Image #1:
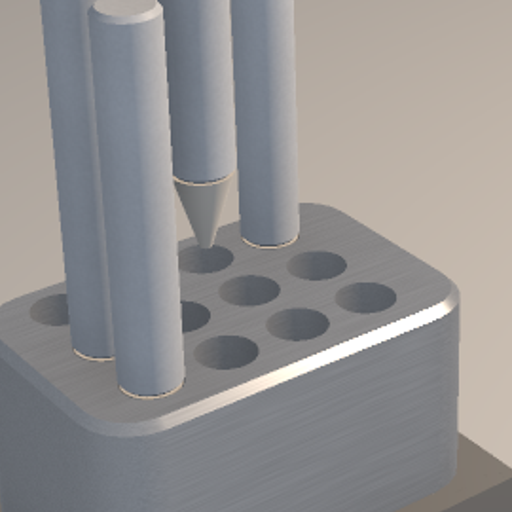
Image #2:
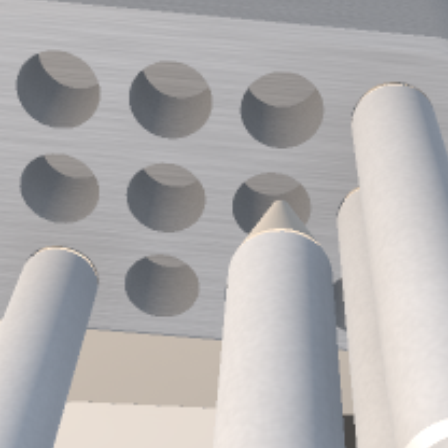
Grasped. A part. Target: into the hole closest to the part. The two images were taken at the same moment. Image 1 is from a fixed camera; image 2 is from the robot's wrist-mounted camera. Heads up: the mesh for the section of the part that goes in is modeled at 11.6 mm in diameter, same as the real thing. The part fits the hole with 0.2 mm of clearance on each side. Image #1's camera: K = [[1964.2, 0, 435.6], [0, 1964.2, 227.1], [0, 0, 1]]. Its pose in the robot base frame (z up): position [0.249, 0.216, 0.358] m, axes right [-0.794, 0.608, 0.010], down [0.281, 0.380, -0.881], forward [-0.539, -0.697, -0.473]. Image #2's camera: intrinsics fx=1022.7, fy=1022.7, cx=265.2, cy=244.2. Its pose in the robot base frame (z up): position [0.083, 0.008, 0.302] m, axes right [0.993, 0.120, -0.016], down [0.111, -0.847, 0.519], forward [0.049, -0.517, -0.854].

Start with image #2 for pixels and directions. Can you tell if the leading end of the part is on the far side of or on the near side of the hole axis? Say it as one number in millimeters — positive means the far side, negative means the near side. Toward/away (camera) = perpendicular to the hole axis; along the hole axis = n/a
5

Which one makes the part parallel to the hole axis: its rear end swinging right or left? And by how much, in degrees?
0°

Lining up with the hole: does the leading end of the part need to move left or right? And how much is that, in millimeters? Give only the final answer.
0 mm

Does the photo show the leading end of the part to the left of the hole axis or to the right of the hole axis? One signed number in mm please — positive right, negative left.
0

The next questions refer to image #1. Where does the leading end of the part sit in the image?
[206, 245]

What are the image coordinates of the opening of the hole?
[226, 352]

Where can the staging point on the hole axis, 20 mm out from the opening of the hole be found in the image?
[221, 257]

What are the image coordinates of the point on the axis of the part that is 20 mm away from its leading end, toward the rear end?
[200, 146]

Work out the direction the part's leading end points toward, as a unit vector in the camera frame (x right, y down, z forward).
[-0.01, 0.88, 0.47]

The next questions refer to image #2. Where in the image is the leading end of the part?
[280, 207]

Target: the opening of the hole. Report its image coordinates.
[282, 110]

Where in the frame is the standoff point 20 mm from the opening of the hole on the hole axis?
[281, 174]

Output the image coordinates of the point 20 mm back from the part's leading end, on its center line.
[280, 293]

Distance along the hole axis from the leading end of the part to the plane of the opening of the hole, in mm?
21 mm

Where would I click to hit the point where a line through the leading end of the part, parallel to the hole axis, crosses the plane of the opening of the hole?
[281, 139]

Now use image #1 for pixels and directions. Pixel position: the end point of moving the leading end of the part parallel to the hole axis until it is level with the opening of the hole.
[211, 342]
